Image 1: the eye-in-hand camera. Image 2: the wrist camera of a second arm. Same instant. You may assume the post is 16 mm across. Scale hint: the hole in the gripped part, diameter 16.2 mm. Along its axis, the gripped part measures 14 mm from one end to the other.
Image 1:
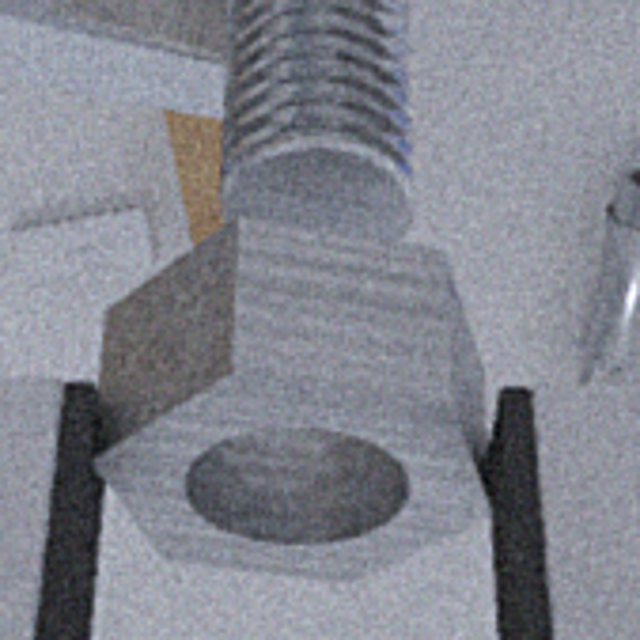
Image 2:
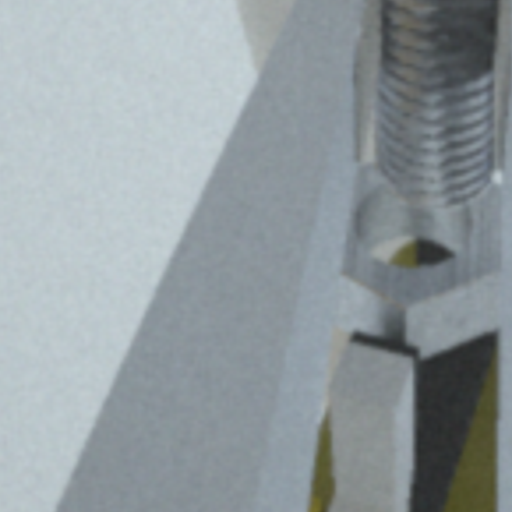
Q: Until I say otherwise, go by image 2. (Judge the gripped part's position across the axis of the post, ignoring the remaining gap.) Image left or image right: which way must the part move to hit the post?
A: Image right
